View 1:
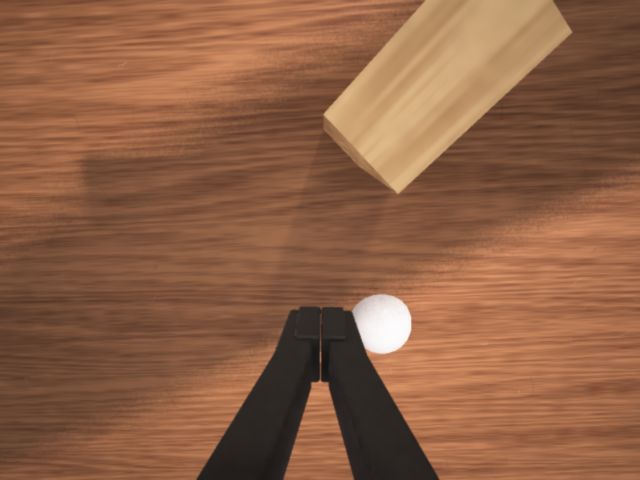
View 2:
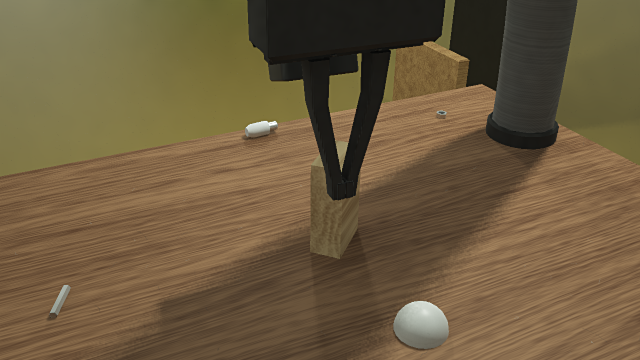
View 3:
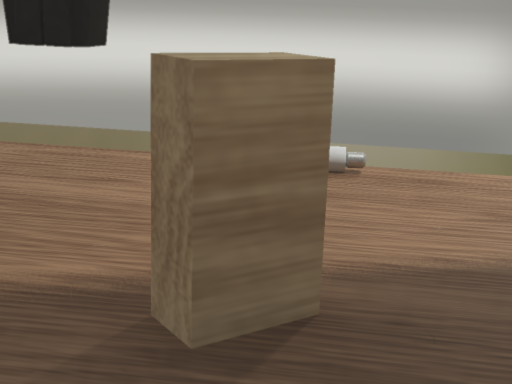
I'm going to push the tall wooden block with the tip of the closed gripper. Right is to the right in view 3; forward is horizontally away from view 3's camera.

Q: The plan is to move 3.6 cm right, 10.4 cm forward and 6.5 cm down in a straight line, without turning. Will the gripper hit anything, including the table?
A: Yes
